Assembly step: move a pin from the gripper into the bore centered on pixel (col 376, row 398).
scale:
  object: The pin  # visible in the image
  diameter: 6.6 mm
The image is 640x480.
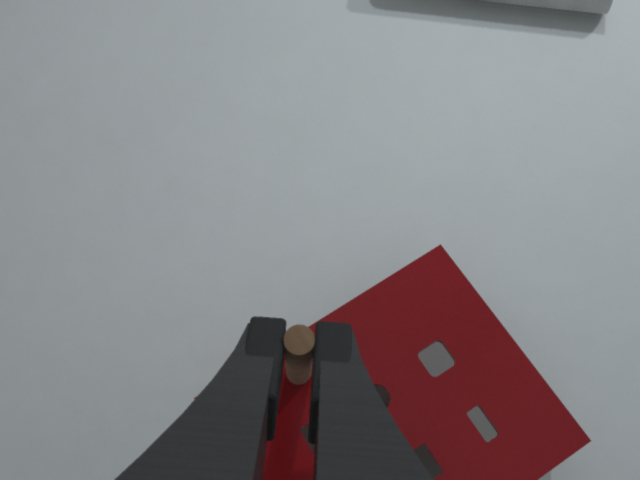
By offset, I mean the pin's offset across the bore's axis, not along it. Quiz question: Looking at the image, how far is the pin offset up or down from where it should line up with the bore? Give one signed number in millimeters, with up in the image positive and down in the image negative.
+7 mm
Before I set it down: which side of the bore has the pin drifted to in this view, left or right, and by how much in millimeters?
Left, 20 millimeters
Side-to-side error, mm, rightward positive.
-20 mm
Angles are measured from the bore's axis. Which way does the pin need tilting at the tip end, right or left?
Right
